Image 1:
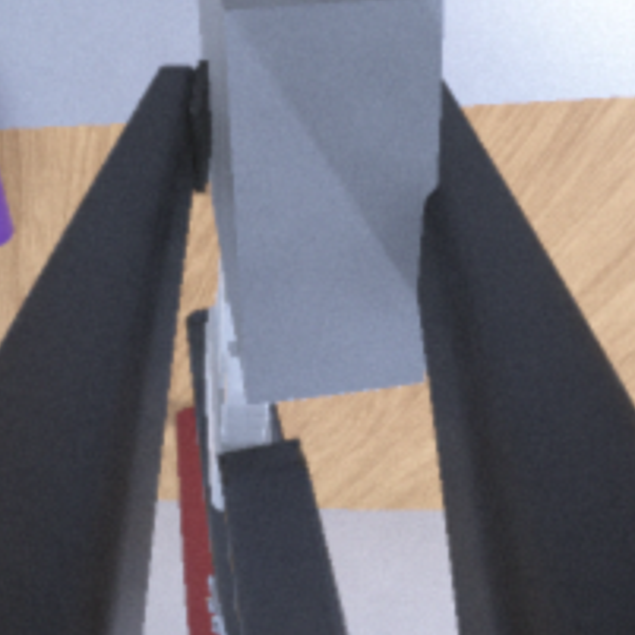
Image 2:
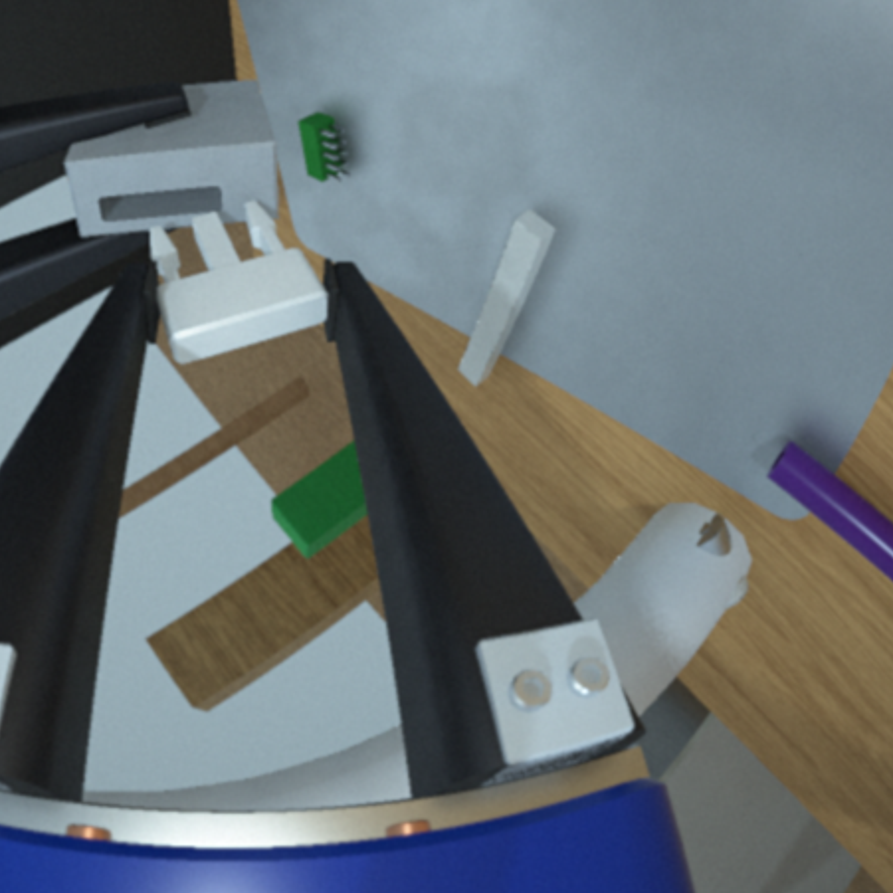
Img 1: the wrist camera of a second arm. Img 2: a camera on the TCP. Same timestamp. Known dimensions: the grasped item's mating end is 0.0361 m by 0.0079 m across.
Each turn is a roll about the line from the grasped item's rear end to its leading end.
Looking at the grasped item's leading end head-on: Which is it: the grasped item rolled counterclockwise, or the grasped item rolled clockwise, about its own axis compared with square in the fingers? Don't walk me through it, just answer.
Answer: clockwise
